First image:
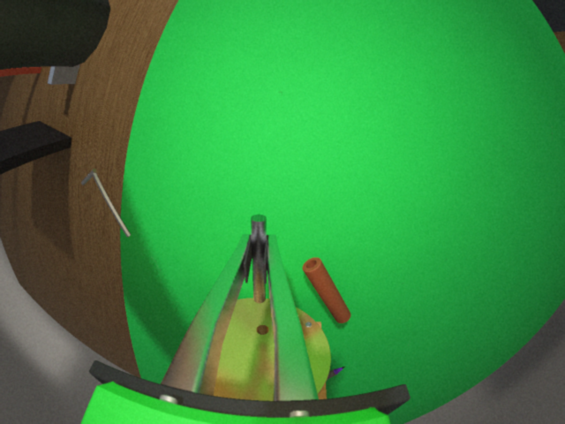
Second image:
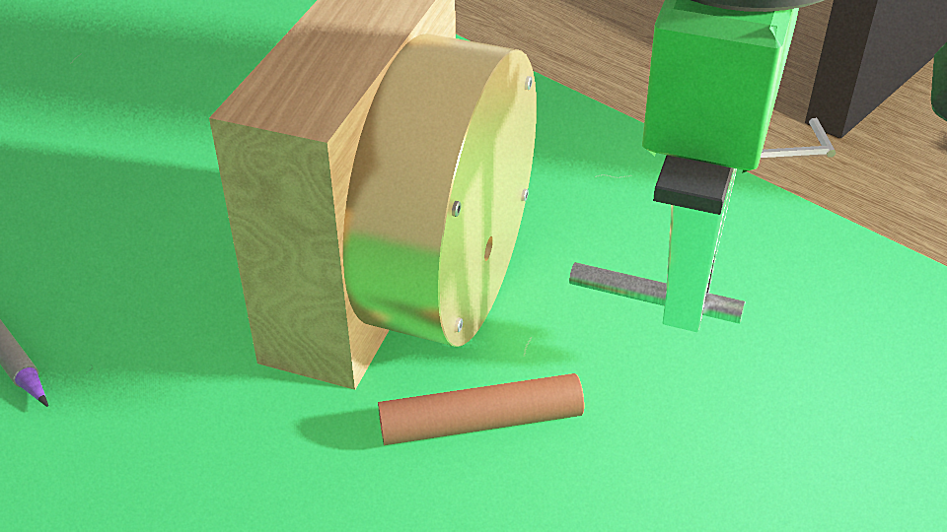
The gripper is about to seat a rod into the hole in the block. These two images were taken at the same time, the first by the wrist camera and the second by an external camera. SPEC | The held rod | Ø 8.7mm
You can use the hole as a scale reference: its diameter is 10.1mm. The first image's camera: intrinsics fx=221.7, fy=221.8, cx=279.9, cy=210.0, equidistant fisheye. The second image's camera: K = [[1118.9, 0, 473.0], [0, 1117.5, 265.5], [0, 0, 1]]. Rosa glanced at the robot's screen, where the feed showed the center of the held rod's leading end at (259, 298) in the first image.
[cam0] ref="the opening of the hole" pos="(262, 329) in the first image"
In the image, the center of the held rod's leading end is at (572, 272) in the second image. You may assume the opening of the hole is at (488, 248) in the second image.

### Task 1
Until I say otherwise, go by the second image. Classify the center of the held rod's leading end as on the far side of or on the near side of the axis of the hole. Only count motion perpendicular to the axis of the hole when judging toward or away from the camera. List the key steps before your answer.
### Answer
The second image: tip at (572, 272), hole at (488, 248)
The first image: tip at (259, 298), hole at (262, 329)
Let g be the gap along the axis, d the offset away from the second image's camera, and s the offset downward in the second image
s ≈ 2.0 mm
In the second image it looks 33.4 mm out along the axis: 0.97 g + 0.24 d = 33.4
In the first image it looks -0.8 mm across the axis (right is positive): -0.61 d + 0.79 s = -0.8
Solving: g = 33.5 mm, d = 3.9 mm
Answer: Far side

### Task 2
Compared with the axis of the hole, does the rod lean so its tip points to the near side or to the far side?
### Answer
Far side

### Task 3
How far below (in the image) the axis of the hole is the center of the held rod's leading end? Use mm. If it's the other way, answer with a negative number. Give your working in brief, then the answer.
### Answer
Tip at (572, 272), hole at (488, 248)
Gap along the axis ≈ 33.5 mm
Pushed straight in, it lands at (489, 254)
Its miss has a component of 5.0 px toward the bottom of the picture
Scale that way ≈ 2.57 px/mm
Offset = 5.0 / 2.57 = 1.9 mm
Answer: 1.9
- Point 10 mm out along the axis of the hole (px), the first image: (262, 322)
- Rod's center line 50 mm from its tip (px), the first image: (258, 241)
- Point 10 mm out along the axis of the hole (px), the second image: (513, 254)
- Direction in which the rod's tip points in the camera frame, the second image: [-0.93, -0.22, 0.28]
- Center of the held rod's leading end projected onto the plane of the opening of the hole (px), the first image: (261, 325)

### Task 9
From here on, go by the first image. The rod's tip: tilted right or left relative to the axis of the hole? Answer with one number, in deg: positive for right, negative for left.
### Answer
-1
